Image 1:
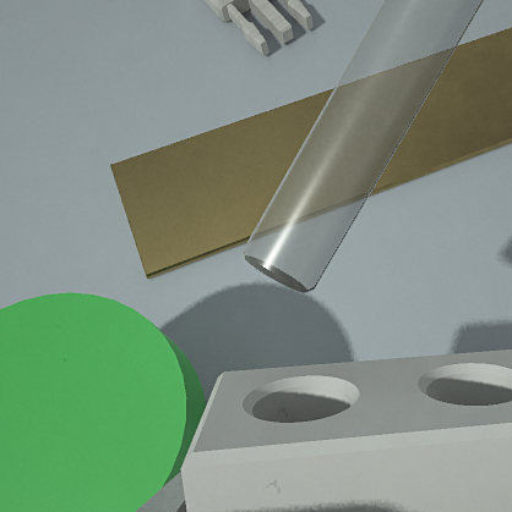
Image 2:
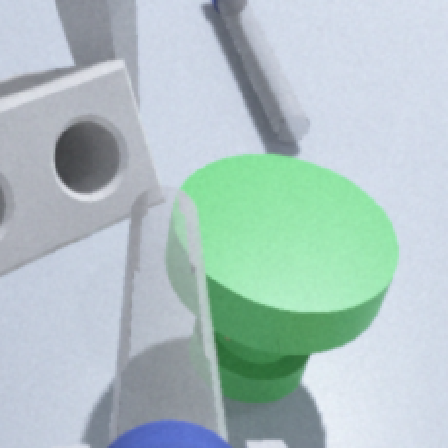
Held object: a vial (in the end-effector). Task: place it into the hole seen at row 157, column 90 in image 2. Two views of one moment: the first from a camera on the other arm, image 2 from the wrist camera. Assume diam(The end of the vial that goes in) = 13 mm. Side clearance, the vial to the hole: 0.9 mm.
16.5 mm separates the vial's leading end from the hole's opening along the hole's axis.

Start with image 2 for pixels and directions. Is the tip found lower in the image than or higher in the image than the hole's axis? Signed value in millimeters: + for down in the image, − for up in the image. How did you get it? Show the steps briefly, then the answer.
Tip at [163, 216], hole at [90, 157]
Gap along the axis ≈ 16.5 mm
Pushed straight in, it lands at [121, 211]
Its miss has a component of 50.5 px down in the image
Scale that way ≈ 4.95 px/mm
Offset = 50.5 / 4.95 = 10.2 mm
Answer: 10.2
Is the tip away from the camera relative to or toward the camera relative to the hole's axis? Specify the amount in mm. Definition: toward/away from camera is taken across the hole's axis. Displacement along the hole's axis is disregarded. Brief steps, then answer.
Image 2: tip at [163, 216], hole at [90, 157]
Image 1: tip at [276, 274], hole at [301, 397]
Let g be the gap along the axis, d the offset away from image 2's camera, and s the offset downward in image 2
s ≈ 10.2 mm
In image 2 it looks 14.3 mm out along the axis: 0.46 g + 0.89 d - 0.05 s = 14.3
In image 1 it looks 20.2 mm out along the axis: 0.92 g + 0.18 d + 0.34 s = 20.2
Solving: g = 16.6 mm, d = 8.1 mm
Answer: 8.1 mm away
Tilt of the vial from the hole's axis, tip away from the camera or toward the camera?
Away
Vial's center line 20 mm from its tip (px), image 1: [338, 166]
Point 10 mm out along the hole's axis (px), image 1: [296, 333]
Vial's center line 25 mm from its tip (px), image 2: [164, 262]
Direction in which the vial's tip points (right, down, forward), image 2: [-0.03, -0.28, 0.96]
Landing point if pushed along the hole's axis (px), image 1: [285, 369]
